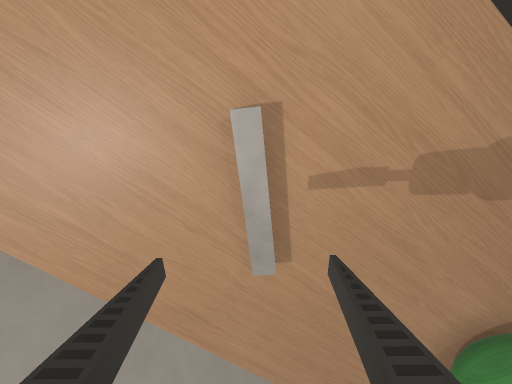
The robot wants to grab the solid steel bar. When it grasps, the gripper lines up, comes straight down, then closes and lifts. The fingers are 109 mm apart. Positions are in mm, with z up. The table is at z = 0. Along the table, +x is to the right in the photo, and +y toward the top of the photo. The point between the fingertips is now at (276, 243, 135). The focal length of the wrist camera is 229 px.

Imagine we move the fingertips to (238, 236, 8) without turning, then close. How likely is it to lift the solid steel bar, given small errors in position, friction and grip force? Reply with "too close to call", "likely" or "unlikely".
unlikely

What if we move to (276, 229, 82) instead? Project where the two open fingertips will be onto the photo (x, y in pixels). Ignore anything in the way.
(188, 240) and (309, 238)

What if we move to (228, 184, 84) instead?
(143, 280) and (256, 278)
